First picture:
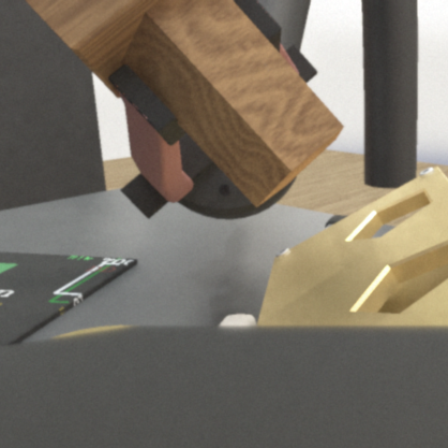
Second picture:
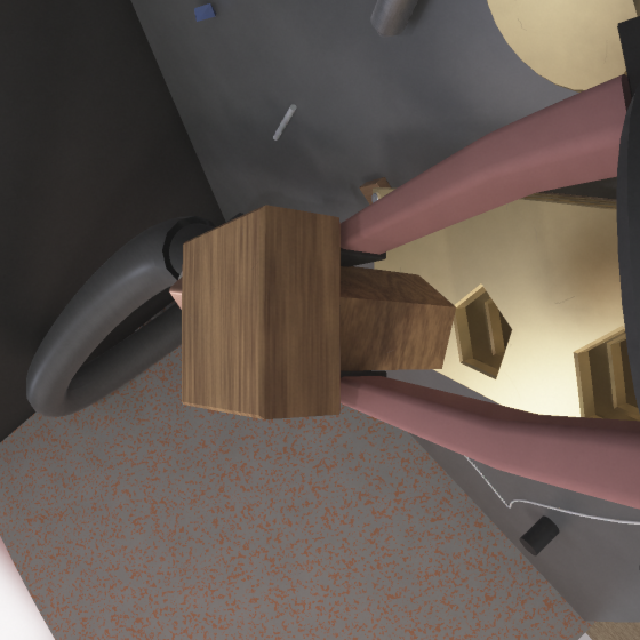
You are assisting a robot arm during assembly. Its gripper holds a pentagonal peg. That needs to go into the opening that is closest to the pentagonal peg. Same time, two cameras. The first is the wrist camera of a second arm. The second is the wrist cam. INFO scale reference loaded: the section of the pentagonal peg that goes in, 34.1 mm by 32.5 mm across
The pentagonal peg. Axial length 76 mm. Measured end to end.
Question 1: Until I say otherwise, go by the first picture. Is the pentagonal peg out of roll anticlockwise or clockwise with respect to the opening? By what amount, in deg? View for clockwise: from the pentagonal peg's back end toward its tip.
anticlockwise, 15.4°

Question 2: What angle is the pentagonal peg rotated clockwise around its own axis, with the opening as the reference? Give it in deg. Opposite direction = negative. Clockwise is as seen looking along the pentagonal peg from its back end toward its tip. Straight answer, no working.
-15.4

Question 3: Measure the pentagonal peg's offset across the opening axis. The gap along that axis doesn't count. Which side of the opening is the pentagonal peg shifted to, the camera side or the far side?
The far side, 16.3 mm.

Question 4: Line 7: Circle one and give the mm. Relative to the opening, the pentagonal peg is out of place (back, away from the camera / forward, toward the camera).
Back, away from the camera, 16.3 mm

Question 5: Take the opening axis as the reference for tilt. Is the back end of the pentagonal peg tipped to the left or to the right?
left

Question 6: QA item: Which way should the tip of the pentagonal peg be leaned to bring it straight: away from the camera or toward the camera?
The tip should be leaned 10.7° away from the camera.
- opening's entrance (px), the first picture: (411, 276)
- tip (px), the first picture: (303, 165)
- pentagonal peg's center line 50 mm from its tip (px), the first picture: (179, 29)
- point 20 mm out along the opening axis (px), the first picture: (377, 218)
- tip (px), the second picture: (419, 326)
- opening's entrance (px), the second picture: (479, 332)
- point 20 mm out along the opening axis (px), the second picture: (440, 340)
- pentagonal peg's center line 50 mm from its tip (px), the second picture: (297, 320)
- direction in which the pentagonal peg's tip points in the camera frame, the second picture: [0.82, 0.00, 0.57]
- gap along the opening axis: 40.4 mm
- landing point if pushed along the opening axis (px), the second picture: (505, 312)
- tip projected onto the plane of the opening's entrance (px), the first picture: (372, 279)
